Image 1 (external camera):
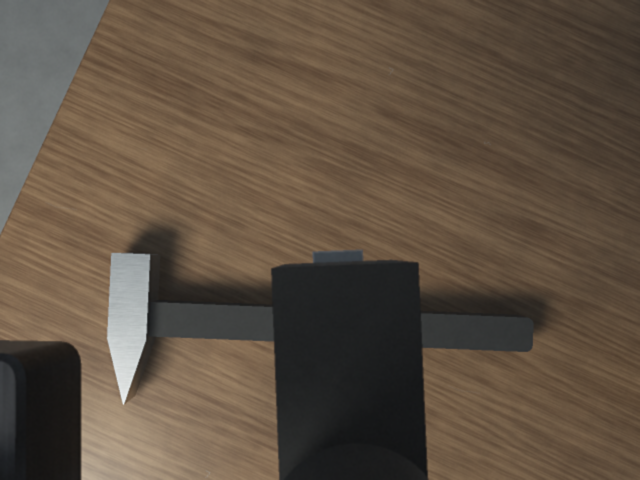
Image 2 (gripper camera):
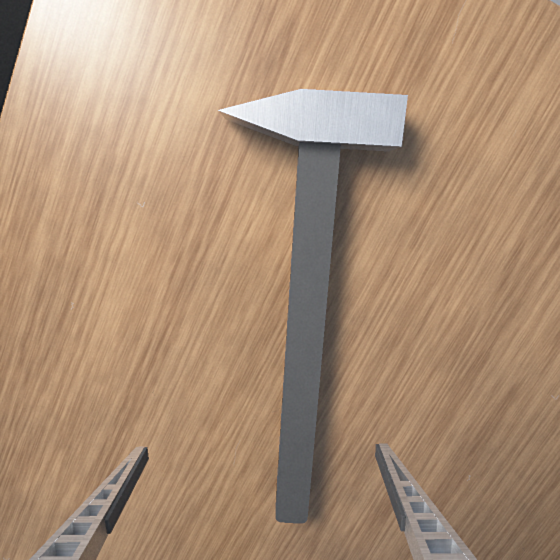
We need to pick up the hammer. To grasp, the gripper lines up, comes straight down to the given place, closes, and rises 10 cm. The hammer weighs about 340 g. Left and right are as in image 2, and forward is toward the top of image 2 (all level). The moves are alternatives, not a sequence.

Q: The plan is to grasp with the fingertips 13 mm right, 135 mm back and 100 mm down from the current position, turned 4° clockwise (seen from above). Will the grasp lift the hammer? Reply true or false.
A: false

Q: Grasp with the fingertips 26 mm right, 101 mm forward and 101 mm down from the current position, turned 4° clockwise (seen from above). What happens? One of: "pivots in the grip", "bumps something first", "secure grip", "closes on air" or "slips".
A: secure grip

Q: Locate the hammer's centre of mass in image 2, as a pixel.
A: [323, 159]

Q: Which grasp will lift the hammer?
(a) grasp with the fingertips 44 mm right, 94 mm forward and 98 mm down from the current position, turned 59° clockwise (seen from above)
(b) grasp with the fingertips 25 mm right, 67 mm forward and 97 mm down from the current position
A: (b)

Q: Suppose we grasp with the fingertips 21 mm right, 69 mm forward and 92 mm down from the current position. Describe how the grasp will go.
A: It's held firmly, and lifts cleanly.

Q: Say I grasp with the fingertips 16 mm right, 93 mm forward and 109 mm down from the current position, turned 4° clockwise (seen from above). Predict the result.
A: A finger hits the table on the way in.

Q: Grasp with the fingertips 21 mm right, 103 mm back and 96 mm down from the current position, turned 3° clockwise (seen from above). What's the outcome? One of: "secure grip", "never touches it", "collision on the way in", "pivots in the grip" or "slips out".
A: pivots in the grip

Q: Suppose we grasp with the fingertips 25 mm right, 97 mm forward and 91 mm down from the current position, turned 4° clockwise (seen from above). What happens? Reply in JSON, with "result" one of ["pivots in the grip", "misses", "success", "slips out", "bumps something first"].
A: {"result": "success"}

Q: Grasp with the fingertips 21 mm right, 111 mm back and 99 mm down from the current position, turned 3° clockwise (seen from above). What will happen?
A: It swings in the fingers, since they grip too far from its center of mass.
